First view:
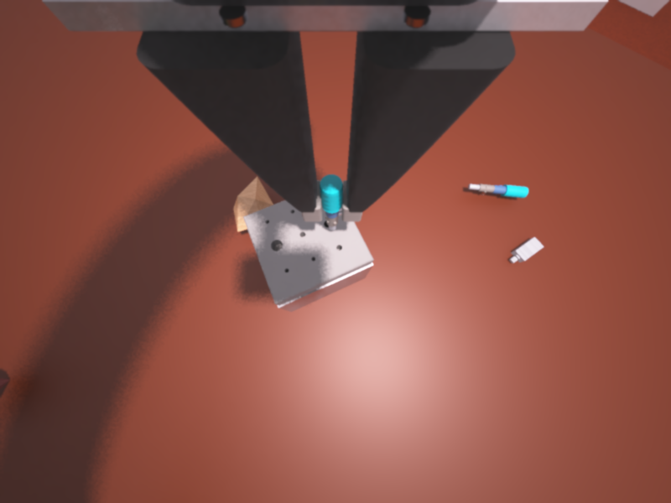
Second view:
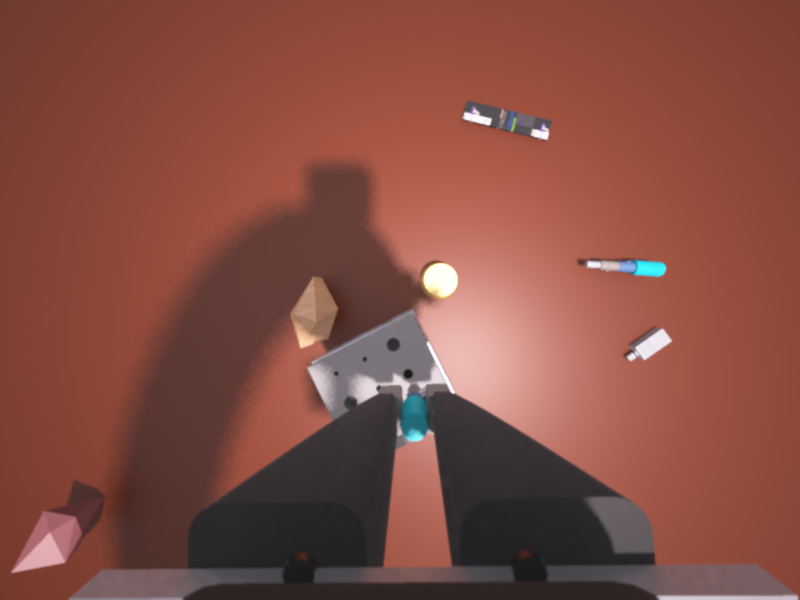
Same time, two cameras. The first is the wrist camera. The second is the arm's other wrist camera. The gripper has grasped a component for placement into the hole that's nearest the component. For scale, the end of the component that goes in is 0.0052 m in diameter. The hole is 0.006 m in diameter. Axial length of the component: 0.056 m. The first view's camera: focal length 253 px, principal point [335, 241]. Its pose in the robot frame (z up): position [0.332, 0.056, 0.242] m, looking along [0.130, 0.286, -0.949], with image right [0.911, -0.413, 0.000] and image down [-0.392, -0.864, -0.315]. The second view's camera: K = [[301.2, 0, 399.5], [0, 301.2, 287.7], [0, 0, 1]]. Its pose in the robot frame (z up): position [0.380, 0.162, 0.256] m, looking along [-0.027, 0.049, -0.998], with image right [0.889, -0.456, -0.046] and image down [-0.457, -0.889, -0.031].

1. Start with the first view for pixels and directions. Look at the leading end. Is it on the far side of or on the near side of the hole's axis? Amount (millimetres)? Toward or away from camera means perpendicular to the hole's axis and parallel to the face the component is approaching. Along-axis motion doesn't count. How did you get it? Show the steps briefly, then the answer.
The first view: leading end at [332, 226], hole at [327, 223]
The second view: leading end at [414, 385], hole at [408, 374]
Let g be the gap along the axis, d the offset away from the first view's camera, and s the offset to the right in the first view
s ≈ 3.2 mm
In the first view it looks -2.3 mm out along the axis: 0.38 g + 0.92 d - 0.02 s = -2.3
In the second view it looks 6.4 mm out along the axis: 0.24 g - 0.95 d - 0.17 s = 6.4
Solving: g = 7.3 mm, d = -5.5 mm
=> near side, 5.5 mm
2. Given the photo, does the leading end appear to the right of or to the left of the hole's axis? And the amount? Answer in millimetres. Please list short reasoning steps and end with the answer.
Leading end at [332, 226], hole at [327, 223]
Gap along the axis ≈ 7.3 mm
Pushed straight in, it lands at [332, 230]
Its miss has a component of 4.4 px right
Scale that way ≈ 1.38 px/mm
Offset = 4.4 / 1.38 = 3.2 mm
=> right, 3.2 mm
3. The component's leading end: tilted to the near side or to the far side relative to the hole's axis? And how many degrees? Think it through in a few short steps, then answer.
Leading end at [332, 226]
50 mm back along its center line: [331, 190]
If it were straight, that would be at [331, 190]
The difference has a component of 0.0 px to the far side
At about 1.75 px/mm, that's 0.0 / 1.75 = 0.0 mm
Its rear end leans asin(0.0 / 50) = 0° that way
=> 0°
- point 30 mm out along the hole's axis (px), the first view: [326, 205]
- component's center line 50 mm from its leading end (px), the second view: [414, 420]
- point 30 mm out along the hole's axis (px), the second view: [407, 388]
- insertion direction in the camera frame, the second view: [0.05, 0.03, 1.00]
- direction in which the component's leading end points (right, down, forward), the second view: [0.05, 0.03, 1.00]
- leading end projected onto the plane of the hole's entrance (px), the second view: [414, 382]
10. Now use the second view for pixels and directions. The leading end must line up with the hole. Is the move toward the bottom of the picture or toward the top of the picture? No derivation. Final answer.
up
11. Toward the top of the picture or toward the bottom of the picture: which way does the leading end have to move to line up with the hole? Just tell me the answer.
up
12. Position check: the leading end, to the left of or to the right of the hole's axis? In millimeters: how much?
right, 3.7 mm
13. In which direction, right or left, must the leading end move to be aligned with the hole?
left
